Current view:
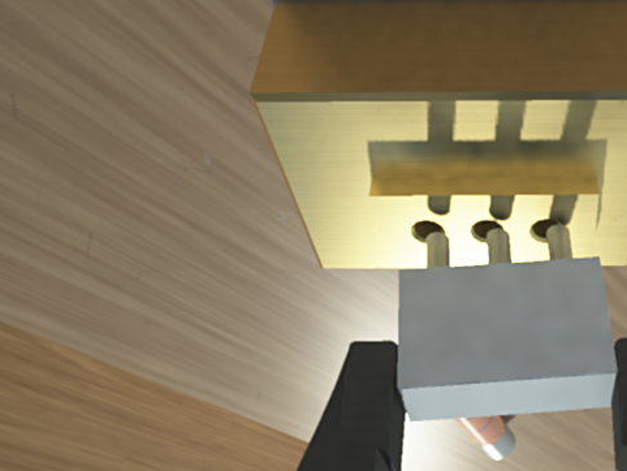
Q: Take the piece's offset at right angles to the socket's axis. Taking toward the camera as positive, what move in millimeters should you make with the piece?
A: -1.3 mm

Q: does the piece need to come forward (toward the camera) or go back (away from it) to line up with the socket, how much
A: back, 1.3 mm

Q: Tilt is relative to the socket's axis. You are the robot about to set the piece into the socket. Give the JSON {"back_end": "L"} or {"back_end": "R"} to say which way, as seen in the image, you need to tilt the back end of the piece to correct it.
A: {"back_end": "L"}

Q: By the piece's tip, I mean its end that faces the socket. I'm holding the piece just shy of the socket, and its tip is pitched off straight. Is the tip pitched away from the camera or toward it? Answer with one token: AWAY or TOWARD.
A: TOWARD

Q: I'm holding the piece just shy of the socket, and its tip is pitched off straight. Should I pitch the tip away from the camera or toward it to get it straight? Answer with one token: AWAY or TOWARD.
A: AWAY

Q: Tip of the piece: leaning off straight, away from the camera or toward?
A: Toward

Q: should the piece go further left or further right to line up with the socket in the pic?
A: further left

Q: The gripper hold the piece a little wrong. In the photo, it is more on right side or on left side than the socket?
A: Right side
